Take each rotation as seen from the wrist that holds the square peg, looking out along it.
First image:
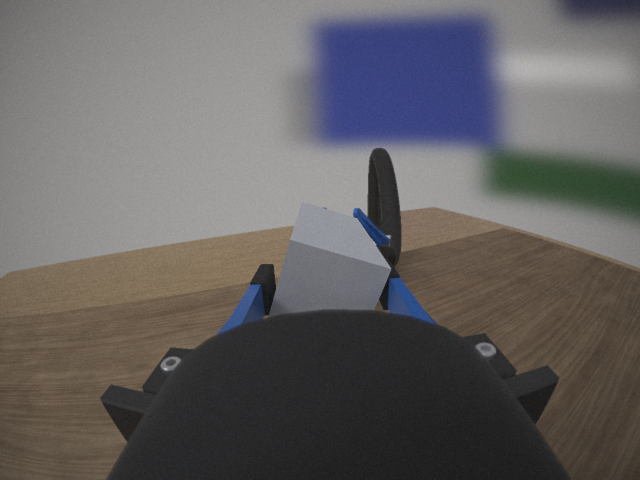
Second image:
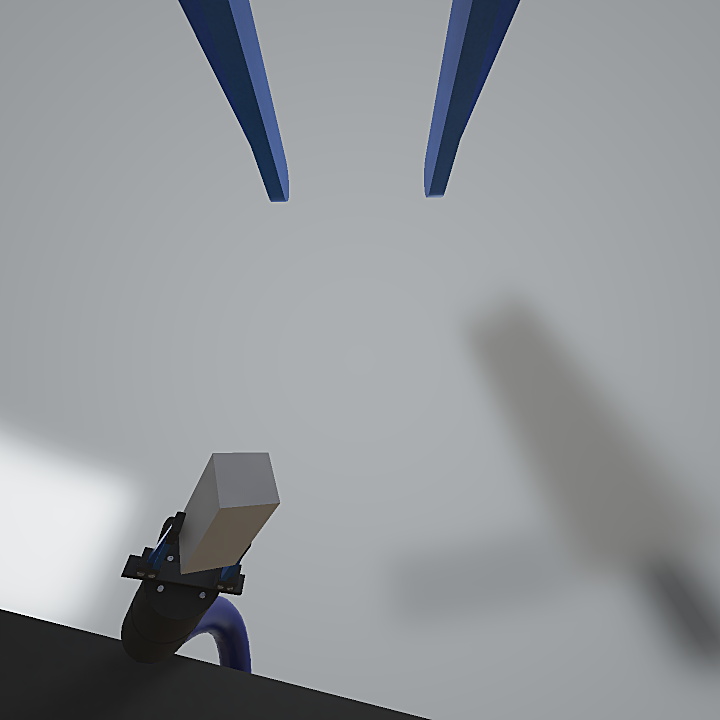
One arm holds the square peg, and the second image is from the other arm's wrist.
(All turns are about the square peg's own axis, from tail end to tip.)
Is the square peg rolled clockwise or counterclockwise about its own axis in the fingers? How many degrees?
Clockwise, 20 deg
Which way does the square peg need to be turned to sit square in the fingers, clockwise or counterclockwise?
Counterclockwise
